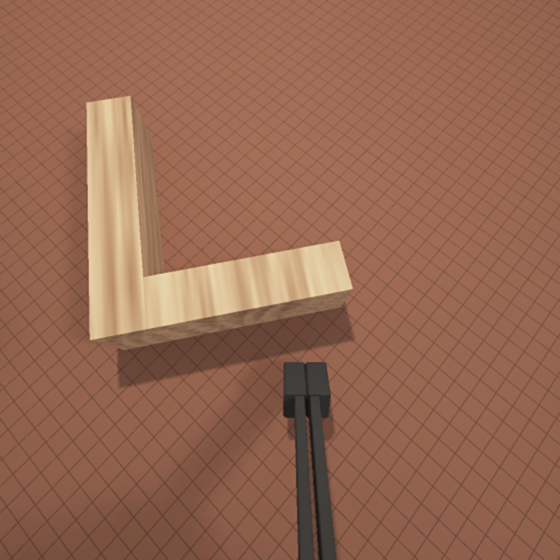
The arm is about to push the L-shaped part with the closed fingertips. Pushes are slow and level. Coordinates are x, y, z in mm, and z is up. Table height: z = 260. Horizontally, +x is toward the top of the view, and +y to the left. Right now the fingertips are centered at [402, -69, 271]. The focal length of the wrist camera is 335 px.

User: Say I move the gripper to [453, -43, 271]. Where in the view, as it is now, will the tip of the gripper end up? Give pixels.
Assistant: [251, 274]

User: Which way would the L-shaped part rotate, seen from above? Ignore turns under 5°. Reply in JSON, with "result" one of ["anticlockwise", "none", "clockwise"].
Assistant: {"result": "anticlockwise"}

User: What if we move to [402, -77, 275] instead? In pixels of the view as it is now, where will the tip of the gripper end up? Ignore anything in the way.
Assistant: [321, 373]

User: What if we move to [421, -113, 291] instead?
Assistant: [405, 325]

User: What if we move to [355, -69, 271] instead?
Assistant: [305, 486]

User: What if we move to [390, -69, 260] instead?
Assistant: [303, 400]

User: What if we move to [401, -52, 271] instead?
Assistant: [268, 376]
